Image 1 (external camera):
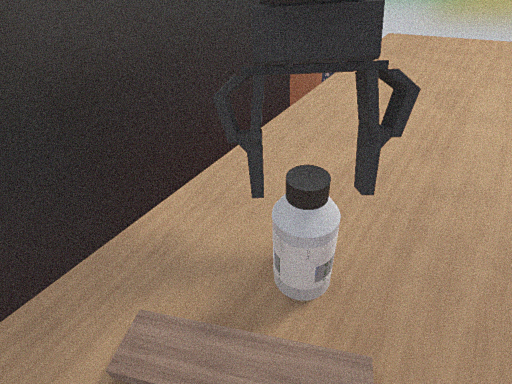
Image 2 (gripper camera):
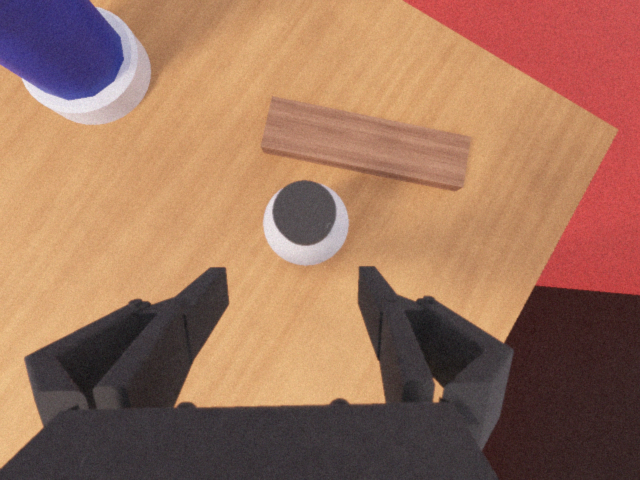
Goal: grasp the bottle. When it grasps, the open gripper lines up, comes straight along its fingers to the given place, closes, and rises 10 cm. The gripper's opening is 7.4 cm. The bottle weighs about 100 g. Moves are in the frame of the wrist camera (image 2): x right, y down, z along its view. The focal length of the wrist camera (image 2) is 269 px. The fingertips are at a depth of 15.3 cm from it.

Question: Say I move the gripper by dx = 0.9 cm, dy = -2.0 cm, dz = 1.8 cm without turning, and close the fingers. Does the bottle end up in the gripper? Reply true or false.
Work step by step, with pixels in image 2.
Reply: Open fingertips: (251, 249) and (367, 248)
Their height above the table: 4.6 cm
Way in: clear.
The fingers overlap it by 3.6 cm from their tips.
Width at the pads: 4.5 cm
Once gripped, the pads press on it about 5° from head-on.
Weight: about 100 g
Center of mass: (307, 229)
The pads can hold that.
Answer: true

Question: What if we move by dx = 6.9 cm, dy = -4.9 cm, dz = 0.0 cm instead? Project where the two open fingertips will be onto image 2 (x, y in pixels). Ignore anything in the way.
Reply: (349, 200) and (477, 200)

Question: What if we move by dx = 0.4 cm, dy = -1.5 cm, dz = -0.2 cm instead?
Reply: (234, 260) and (366, 259)
